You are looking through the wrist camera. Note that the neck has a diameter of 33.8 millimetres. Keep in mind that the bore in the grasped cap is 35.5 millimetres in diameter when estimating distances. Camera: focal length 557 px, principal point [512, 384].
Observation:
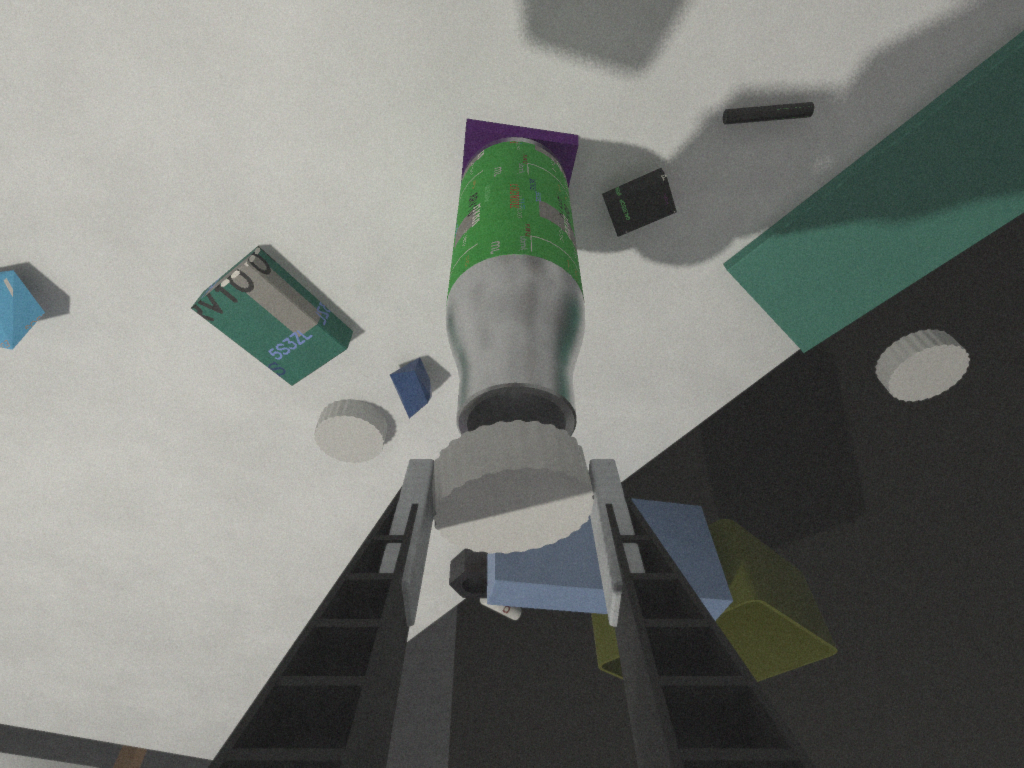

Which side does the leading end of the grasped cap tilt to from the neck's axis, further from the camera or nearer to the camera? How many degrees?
further, 0.6°

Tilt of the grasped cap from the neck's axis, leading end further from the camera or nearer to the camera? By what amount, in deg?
further, 0.6°

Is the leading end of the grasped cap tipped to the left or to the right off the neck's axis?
left

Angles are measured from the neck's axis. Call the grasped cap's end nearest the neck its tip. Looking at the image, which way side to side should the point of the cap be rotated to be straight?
Right

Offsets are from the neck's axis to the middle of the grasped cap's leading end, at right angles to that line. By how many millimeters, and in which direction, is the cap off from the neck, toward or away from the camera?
2 mm away from the camera

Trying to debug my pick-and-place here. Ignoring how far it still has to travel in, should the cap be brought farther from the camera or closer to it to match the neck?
Closer

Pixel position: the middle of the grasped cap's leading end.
[509, 469]

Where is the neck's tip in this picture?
[516, 425]

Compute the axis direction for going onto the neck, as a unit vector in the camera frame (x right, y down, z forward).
[0.00, -0.74, 0.68]

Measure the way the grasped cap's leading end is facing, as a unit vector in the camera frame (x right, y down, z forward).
[-0.11, -0.72, 0.68]

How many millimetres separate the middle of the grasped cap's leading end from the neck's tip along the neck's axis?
13 mm

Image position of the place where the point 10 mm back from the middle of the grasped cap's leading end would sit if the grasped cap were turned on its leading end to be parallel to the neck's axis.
[508, 501]
